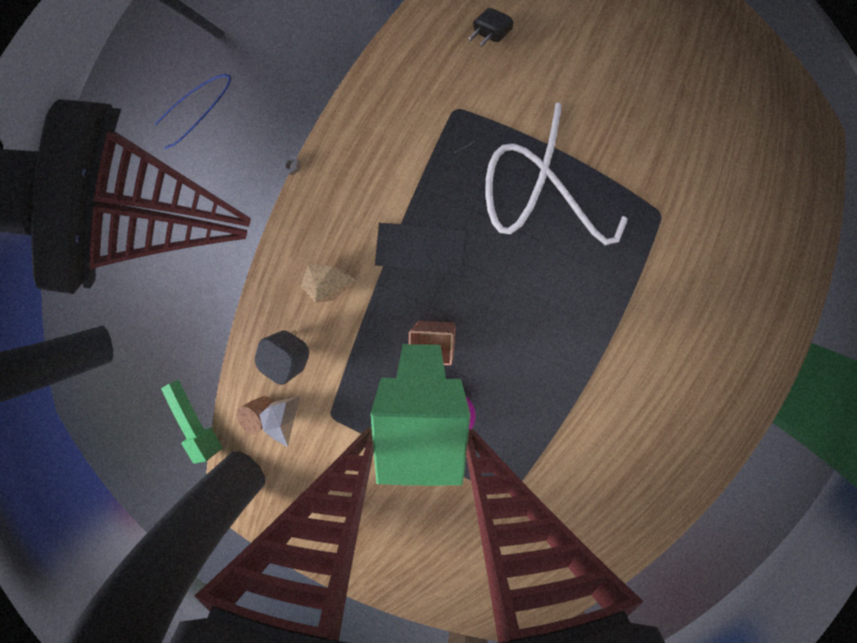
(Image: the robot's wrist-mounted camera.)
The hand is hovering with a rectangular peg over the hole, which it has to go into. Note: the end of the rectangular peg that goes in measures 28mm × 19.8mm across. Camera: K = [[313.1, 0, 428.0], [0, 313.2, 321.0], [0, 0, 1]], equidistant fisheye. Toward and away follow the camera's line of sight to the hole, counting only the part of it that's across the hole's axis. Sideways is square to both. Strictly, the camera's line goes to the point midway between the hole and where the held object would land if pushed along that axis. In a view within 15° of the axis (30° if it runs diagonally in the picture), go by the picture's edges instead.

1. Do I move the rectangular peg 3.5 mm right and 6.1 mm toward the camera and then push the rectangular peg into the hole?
Not yet. Tilt the rectangular peg's rear end 9° left, pivoting on its tip. Then make that move, and slide it straight in.
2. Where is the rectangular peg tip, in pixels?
(421, 357)
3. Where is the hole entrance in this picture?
(430, 348)
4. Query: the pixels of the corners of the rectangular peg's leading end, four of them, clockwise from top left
(402, 344), (440, 344), (439, 369), (402, 368)
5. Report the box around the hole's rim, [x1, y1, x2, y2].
[410, 332, 451, 363]
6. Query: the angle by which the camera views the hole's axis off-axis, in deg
18°
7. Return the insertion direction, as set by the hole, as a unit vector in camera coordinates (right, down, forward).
[0.13, -0.20, 0.97]
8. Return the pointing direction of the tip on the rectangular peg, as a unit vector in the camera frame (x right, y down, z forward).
[-0.02, -0.25, 0.97]
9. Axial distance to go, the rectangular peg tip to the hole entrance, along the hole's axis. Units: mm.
Unclear from this far: about 0 to 23 mm. A closer look would help.
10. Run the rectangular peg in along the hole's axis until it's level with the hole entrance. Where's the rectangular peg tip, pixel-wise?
(423, 353)
